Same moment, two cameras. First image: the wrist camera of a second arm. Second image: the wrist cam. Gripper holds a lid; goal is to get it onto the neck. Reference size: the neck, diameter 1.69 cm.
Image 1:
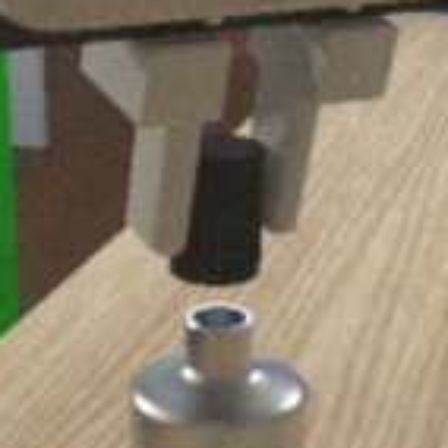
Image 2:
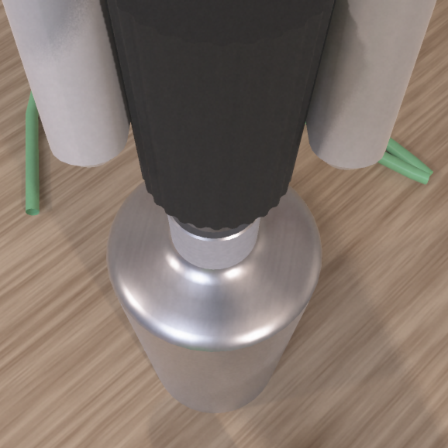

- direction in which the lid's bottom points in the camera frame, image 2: [-0.02, 0.40, 0.91]
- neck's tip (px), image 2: (214, 196)
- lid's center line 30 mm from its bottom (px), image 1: (216, 150)
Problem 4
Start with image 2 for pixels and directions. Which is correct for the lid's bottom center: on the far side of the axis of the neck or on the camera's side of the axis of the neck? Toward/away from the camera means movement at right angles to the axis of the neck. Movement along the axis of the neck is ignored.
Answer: camera's side
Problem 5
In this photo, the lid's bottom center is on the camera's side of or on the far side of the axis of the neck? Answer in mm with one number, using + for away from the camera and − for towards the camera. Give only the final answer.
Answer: -1.8
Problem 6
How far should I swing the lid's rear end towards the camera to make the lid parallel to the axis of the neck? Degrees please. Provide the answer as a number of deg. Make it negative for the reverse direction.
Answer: 1
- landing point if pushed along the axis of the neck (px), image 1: (214, 314)
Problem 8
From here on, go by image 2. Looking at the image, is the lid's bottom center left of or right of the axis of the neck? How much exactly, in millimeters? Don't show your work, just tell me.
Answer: right, 0.5 mm
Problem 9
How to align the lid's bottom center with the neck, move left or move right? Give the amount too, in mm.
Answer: left, 0.5 mm
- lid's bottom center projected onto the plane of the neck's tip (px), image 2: (216, 206)
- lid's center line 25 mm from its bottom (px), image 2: (219, 16)
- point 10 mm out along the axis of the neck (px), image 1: (220, 278)
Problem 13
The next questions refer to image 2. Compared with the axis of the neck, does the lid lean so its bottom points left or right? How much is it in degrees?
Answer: left, 1°
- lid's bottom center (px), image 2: (217, 164)
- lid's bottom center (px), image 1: (214, 269)
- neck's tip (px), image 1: (219, 316)
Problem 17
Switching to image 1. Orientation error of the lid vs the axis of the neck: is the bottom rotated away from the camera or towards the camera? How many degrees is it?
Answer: away, 1°
